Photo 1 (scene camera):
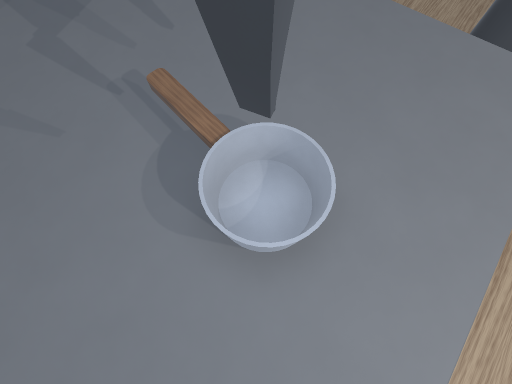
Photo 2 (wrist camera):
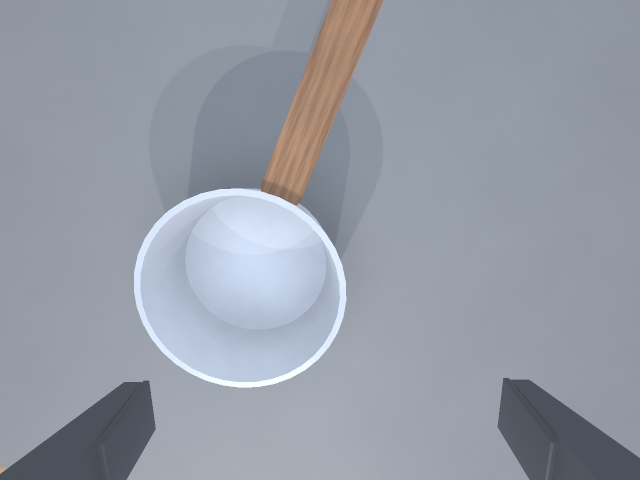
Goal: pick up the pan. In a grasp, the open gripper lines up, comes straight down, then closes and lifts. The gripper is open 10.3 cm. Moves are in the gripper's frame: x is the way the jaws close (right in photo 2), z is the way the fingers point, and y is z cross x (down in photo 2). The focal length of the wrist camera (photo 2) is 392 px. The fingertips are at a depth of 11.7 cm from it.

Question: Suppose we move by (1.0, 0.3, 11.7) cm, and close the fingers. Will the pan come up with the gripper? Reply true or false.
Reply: true

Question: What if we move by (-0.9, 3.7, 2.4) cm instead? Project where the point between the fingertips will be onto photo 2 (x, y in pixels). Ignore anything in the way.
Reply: (302, 447)

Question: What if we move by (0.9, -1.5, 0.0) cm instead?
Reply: (356, 359)

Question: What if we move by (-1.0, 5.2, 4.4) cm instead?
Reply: (304, 441)
